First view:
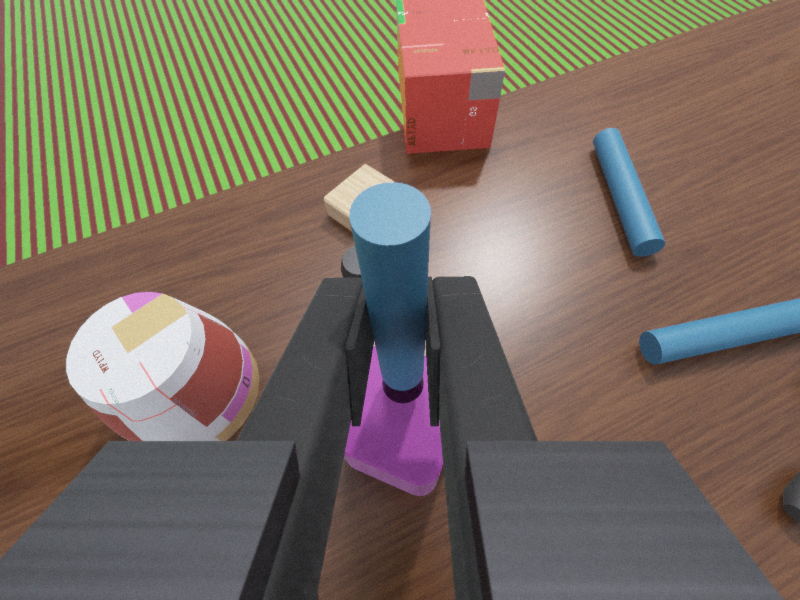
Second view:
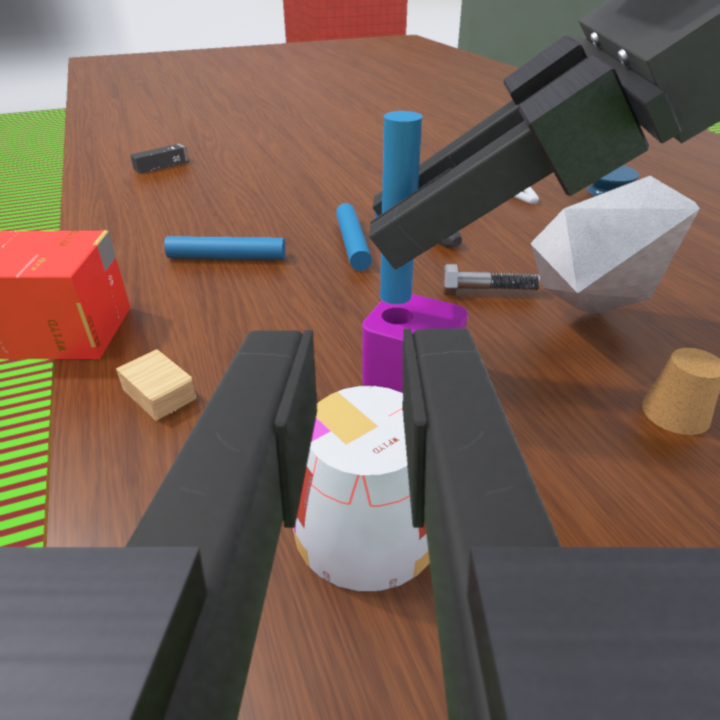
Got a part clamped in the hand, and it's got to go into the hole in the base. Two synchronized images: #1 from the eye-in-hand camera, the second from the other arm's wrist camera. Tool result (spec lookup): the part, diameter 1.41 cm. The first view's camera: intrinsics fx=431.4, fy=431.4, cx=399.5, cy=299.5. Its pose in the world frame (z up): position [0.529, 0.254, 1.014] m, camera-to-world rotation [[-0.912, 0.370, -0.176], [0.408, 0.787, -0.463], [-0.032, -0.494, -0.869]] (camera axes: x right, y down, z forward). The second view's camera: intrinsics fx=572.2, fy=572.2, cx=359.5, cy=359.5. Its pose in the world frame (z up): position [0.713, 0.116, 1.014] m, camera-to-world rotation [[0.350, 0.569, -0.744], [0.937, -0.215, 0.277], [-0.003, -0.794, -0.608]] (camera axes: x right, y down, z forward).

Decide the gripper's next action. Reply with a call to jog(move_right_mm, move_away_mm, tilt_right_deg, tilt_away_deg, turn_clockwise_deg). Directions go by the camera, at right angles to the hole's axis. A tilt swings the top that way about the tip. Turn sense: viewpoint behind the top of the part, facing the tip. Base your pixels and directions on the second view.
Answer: jog(1.0, 0.0, 0, 0, 0)
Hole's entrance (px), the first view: (402, 382)
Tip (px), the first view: (402, 369)
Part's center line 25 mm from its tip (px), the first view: (399, 337)
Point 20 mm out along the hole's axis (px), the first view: (401, 361)
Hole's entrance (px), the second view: (397, 315)
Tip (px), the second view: (395, 296)
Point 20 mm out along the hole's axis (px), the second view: (398, 277)
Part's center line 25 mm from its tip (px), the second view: (397, 245)
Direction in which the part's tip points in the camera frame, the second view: [0.00, 0.79, 0.61]
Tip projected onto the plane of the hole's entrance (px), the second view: (395, 315)
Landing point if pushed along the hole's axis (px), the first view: (403, 380)
